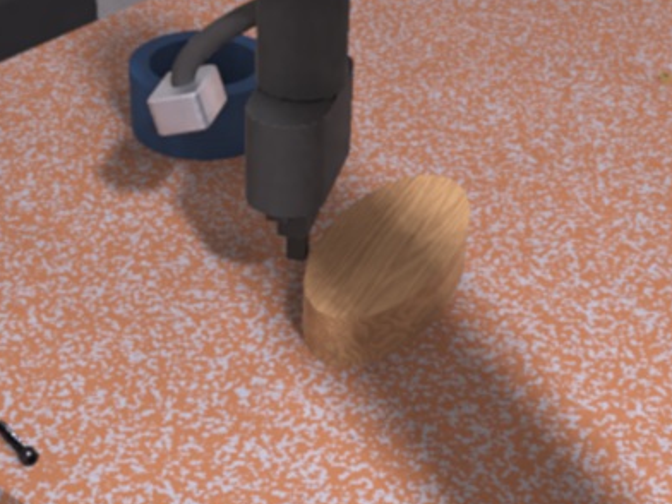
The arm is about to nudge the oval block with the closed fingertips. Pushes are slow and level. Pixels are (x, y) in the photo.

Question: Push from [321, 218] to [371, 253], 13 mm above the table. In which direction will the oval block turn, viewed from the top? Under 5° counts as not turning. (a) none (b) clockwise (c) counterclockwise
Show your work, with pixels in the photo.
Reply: In the photo, it goes mostly right.
The center of mass is at [388, 264].
The push's line passes through the center of mass.
Pushing right, through the center of mass, slides it with almost no turn.
Answer: a
